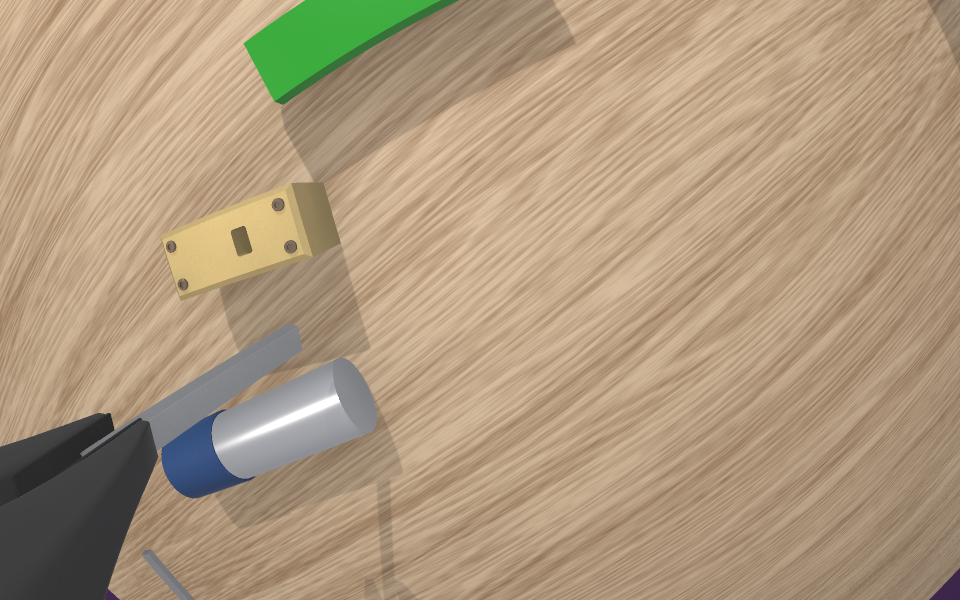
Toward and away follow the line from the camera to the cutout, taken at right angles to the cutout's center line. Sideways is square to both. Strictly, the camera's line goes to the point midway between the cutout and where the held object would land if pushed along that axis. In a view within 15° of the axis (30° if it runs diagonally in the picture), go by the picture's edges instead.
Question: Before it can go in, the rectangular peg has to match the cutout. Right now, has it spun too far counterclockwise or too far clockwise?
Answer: clockwise

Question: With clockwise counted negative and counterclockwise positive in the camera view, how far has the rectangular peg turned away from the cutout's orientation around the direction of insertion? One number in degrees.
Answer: -15°

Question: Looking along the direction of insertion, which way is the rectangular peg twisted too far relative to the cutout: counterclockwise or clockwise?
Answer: clockwise

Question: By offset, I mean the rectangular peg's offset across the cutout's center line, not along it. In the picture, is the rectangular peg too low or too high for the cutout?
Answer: It's too low in the picture.

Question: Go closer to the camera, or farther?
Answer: Farther.

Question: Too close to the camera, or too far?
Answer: Too close.

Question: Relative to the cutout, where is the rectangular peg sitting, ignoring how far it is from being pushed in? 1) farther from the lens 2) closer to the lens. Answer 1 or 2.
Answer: 2

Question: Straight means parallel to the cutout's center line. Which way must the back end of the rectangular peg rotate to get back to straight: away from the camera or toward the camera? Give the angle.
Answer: Toward the camera, 22°

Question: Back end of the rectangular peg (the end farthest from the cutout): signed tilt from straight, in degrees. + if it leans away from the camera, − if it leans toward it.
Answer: 22°
